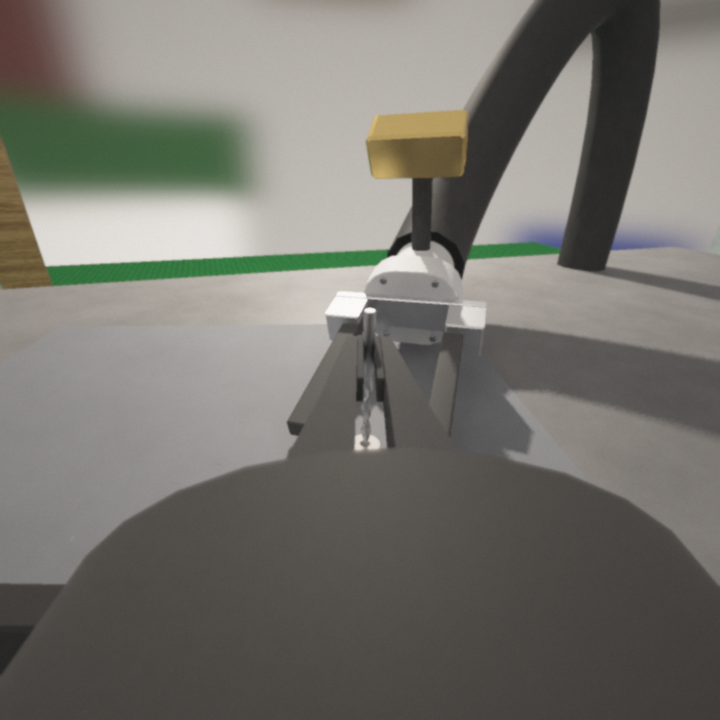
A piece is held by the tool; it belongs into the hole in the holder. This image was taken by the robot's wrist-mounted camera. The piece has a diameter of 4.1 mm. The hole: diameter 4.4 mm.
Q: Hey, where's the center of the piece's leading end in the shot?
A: [365, 439]
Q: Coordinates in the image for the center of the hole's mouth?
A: [365, 443]
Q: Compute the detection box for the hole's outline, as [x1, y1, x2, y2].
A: [359, 439, 370, 447]
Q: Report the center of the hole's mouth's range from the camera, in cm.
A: 15.4 cm
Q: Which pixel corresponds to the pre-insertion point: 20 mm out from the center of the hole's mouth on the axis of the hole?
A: [366, 400]
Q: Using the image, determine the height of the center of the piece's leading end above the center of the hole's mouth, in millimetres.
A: 1.9 mm
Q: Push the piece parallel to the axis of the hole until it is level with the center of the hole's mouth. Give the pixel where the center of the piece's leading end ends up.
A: [365, 443]
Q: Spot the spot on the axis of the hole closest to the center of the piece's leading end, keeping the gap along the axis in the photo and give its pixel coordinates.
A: [365, 439]
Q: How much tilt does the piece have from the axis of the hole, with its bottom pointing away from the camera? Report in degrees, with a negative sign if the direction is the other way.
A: 0.0
